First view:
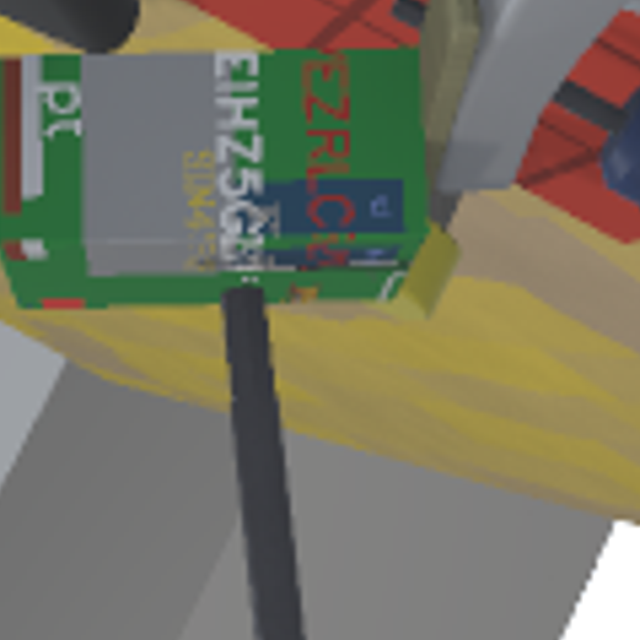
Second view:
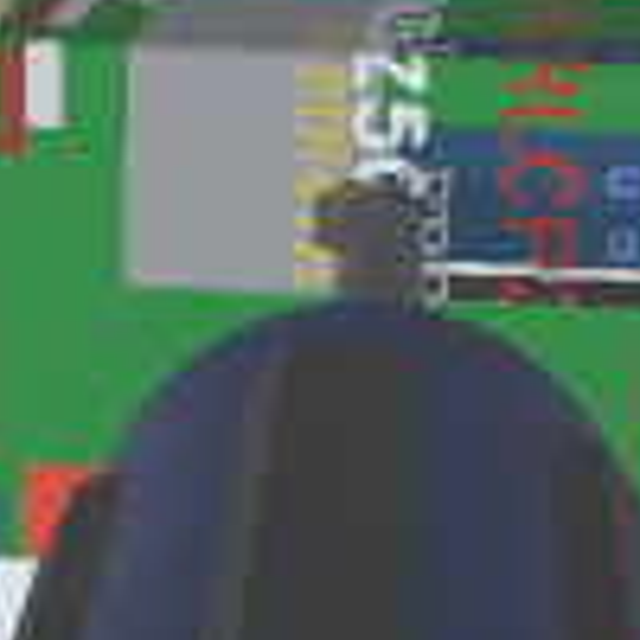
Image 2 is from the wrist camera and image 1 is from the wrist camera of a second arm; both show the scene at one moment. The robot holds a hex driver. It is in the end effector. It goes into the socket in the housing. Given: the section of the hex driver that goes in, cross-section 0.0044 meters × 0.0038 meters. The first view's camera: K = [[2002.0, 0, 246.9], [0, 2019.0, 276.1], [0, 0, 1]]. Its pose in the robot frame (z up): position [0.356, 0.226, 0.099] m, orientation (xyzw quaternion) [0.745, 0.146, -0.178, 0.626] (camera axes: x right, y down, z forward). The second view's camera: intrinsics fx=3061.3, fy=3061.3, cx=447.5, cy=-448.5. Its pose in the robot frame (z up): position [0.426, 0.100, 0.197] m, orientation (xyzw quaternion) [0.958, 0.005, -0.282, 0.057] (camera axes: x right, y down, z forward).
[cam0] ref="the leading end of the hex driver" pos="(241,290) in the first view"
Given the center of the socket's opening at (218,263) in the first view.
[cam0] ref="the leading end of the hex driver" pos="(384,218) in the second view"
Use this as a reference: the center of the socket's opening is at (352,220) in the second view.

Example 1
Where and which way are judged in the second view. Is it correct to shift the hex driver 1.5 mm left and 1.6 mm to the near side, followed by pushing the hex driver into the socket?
No. That move goes the wrong way. Swing the hex driver's rear end 4.1° left, pivoting on its leading end. Move the hex driver 1.5 mm left and 1.6 mm to the far side. Then guide it straight in.
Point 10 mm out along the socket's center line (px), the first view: (222,373)
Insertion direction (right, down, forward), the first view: [-0.03, -0.98, 0.21]
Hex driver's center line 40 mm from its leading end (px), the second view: (364,531)
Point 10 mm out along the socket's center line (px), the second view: (330,281)
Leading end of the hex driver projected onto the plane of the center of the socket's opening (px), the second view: (390,202)
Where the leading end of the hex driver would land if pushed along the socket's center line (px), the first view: (240,259)
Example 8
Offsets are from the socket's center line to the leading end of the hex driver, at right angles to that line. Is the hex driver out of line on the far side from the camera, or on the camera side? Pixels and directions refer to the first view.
On the camera side, 1.0 mm.
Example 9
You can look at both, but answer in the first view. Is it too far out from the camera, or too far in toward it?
Too far in toward the camera, 1.0 mm.
